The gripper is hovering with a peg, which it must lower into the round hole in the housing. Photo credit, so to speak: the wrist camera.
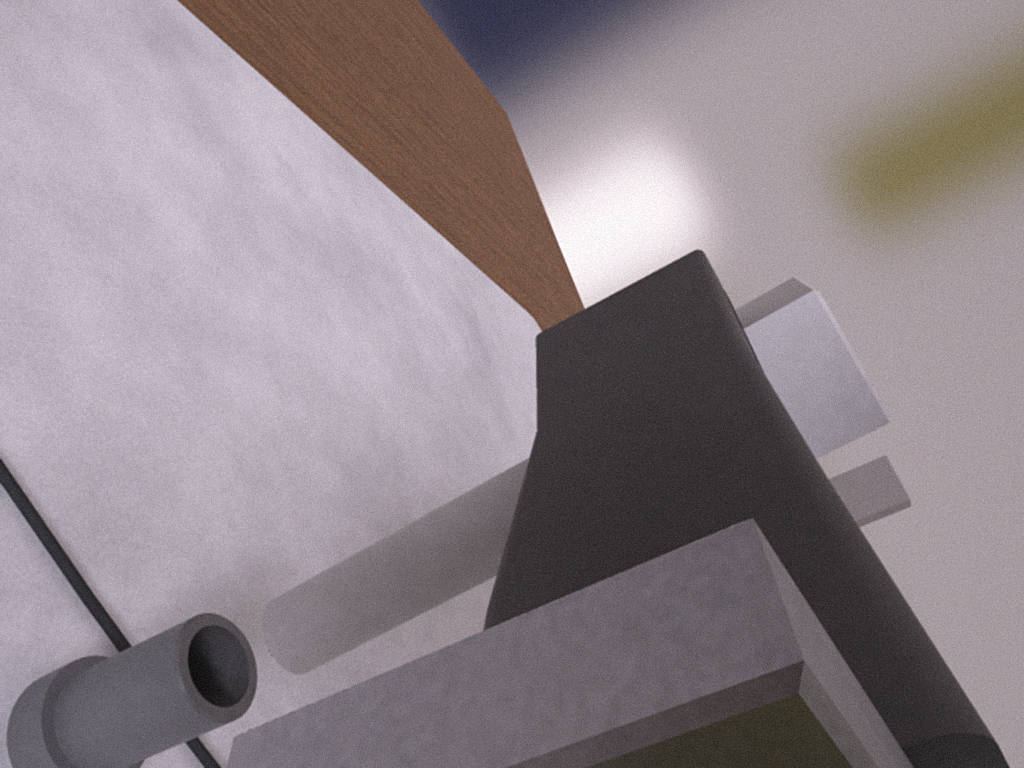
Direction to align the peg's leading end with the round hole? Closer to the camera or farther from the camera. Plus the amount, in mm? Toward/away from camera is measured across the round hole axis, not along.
0 mm
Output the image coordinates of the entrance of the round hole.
[219, 665]
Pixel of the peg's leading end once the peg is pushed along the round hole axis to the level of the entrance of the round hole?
[220, 667]
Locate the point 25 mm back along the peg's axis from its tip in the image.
[429, 561]
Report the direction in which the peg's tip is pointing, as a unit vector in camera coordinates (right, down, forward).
[-0.83, 0.49, 0.27]
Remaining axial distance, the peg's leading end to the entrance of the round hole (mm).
13 mm
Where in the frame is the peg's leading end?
[287, 636]
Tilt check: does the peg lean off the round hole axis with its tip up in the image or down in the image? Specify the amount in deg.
3 degrees down
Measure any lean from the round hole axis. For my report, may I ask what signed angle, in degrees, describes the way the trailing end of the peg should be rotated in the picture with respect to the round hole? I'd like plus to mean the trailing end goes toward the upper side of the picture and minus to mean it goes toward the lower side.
-3°
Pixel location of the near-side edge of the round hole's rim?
[191, 678]
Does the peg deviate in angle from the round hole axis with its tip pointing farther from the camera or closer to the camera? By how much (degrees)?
1 degree closer
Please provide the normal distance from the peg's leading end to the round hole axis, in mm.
0
